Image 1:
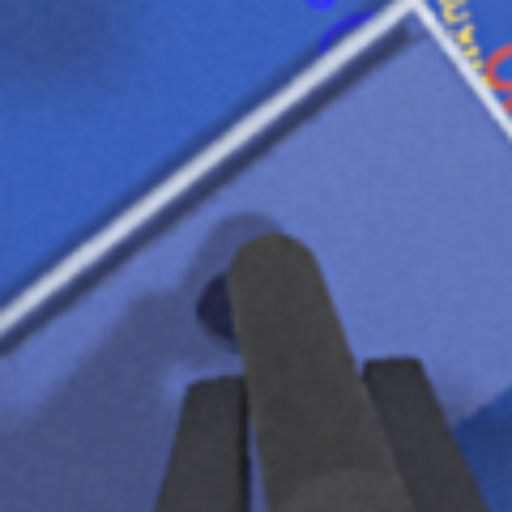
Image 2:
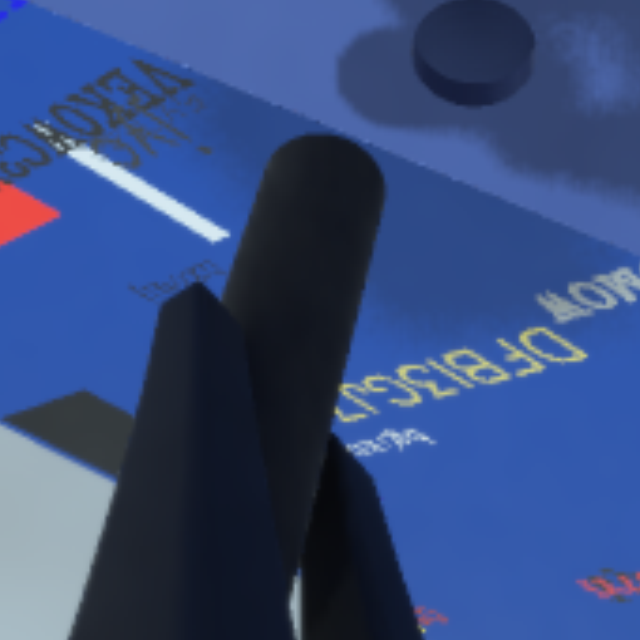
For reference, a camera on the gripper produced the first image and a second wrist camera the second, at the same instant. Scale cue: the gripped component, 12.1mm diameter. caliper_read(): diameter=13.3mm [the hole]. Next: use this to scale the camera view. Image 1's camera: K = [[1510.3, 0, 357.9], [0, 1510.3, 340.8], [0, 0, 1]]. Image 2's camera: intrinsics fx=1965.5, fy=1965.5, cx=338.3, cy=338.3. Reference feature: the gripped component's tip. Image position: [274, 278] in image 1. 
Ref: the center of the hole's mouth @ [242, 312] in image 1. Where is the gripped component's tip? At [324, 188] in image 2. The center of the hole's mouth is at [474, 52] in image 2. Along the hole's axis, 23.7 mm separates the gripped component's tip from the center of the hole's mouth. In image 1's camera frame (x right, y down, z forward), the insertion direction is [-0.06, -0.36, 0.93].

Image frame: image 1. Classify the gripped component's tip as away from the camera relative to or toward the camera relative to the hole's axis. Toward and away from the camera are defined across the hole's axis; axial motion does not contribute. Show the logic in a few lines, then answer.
Image 1: leading end at [274, 278], hole at [242, 312]
Image 2: leading end at [324, 188], hole at [474, 52]
Let g be the gap along the axis, d the offset away from image 1's camera, and s the offset to the right in image 1
s ≈ 4.3 mm
In image 1 it looks -4.5 mm out along the axis: 0.34 g + 0.94 d - 0.03 s = -4.5
In image 2 it looks 13.7 mm out along the axis: 0.5 g - 0.4 d - 0.77 s = 13.7
Solving: g = 23.5 mm, d = -13.2 mm
Answer: toward

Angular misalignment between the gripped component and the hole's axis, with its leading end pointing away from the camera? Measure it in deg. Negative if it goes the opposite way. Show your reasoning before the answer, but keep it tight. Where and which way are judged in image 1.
If it were straight, the gripped component would be seen about 19° from end-on
It's seen about 18° from end-on
Its rear end leans 19 - 18 = 1° toward the camera, so its leading end points away from the camera
Answer: 1

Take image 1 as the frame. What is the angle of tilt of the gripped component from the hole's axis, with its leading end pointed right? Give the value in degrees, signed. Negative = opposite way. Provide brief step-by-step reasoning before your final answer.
Leading end at [274, 278]
50 mm back along its center line: [316, 430]
If it were straight, that would be at [276, 441]
The difference has a component of 39.0 px right
At about 10.26 px/mm, that's 39.0 / 10.26 = 3.8 mm
Its rear end leans asin(3.8 / 50) = 4° that way, so its leading end points left
Answer: -4
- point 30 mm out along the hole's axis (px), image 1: [238, 391]
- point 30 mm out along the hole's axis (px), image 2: [464, 214]
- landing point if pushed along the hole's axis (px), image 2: [344, 63]
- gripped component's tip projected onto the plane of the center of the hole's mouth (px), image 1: [273, 225]

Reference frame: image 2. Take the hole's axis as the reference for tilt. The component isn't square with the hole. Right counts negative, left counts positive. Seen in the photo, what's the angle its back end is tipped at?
3°

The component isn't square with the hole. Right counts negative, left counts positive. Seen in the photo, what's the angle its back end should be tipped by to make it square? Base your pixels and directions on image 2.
-3°
